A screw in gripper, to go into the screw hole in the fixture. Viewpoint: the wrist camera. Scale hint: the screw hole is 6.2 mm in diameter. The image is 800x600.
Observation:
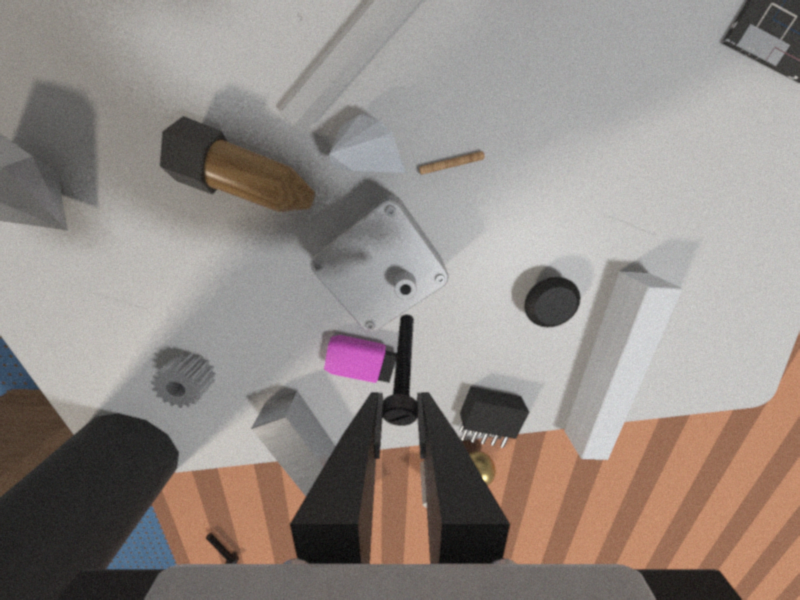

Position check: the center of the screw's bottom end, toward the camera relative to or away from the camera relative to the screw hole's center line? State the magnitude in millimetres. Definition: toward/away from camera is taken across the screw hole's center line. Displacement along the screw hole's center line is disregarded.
0.6 mm toward
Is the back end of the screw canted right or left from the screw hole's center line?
left
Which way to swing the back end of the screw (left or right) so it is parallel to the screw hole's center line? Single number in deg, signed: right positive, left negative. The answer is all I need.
5
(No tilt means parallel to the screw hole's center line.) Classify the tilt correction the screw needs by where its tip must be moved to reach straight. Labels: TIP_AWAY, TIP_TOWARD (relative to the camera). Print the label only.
TIP_AWAY
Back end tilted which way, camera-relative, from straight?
Away from the camera.
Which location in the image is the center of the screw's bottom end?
(406, 318)
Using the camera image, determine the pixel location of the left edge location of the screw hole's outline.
(399, 289)
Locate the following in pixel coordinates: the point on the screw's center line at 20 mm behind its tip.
(404, 356)
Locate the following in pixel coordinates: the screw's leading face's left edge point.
(400, 318)
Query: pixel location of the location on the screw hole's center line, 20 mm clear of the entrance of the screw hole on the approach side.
(406, 305)
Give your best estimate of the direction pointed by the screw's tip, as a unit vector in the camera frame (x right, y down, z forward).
[0.07, -0.67, 0.74]
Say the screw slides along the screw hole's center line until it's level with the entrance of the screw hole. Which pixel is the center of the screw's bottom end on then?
(405, 288)
